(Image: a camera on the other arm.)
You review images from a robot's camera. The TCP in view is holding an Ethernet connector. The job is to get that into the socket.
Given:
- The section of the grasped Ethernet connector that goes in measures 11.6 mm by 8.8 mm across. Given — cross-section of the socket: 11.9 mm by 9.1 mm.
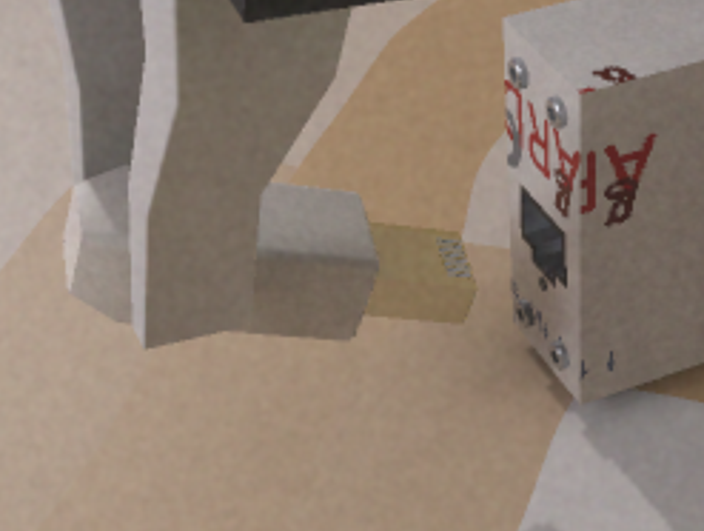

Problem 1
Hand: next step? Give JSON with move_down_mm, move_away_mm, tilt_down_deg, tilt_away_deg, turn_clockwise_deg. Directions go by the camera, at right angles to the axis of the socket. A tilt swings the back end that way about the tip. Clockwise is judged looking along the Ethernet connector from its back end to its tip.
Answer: {"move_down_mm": -2.4, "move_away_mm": 2.2, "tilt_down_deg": 21, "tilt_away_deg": 4, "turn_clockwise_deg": -8}
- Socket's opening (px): (543, 235)
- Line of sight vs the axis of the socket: 69°
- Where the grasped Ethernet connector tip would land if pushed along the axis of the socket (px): (553, 249)
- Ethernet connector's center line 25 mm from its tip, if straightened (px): (289, 330)
